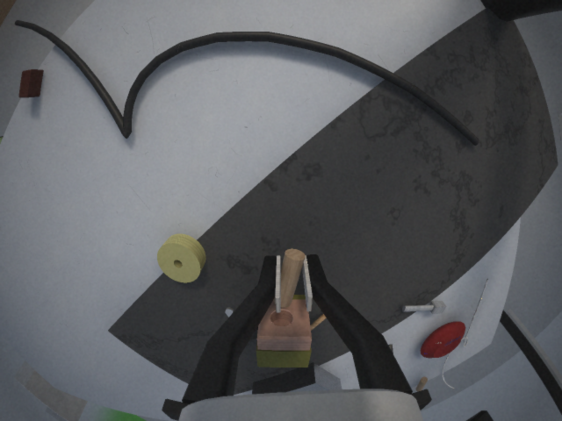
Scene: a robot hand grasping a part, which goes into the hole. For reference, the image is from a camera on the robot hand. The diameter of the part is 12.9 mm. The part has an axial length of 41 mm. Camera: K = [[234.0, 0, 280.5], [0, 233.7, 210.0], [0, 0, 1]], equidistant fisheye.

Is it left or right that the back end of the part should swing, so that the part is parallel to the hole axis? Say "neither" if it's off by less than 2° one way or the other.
Left
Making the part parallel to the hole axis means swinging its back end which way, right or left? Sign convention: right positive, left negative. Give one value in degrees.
-10
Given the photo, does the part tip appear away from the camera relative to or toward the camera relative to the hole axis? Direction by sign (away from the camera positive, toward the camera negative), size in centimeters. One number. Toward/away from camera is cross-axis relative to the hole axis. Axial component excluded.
1.34
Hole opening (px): [281, 317]
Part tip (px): [282, 301]
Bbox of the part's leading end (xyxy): [273, 295, 291, 307]
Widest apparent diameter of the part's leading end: 18 px
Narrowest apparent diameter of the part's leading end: 12 px
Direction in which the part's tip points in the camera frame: [-0.19, 0.91, 0.37]
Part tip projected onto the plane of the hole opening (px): [282, 303]
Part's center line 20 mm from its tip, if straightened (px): [283, 279]
